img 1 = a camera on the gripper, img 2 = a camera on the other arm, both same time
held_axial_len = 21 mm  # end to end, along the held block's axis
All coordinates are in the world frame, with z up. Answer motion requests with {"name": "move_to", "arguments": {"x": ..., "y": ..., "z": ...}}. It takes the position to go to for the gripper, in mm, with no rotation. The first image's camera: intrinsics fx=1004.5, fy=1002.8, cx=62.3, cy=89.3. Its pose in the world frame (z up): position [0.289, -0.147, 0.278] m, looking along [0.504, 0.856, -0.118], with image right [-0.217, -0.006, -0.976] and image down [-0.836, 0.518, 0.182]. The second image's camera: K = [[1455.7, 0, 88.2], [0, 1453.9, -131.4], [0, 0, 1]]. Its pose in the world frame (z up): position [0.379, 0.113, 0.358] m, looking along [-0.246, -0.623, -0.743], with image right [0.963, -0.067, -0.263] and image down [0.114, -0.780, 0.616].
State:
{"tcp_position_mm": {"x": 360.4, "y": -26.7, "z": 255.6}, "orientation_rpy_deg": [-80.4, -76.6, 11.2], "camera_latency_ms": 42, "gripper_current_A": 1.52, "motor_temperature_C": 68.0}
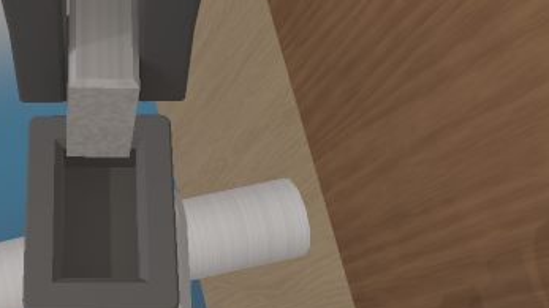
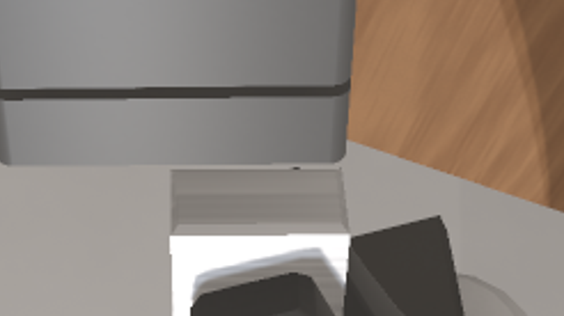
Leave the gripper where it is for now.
{"name": "move_to", "arguments": {"x": 360.4, "y": -26.7, "z": 255.6}}
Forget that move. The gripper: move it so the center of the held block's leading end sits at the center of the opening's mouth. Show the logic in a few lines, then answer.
Now at {"x": 360.4, "y": -26.7, "z": 255.6}
Move by {"x": -9.2, "y": 17.7, "z": 1.1}
x: 360.4 - 9.2 = 351.2
y: -26.7 + 17.7 = -9.0
z: 255.6 + 1.1 = 256.7
Answer: {"name": "move_to", "arguments": {"x": 351.2, "y": -9.0, "z": 256.7}}
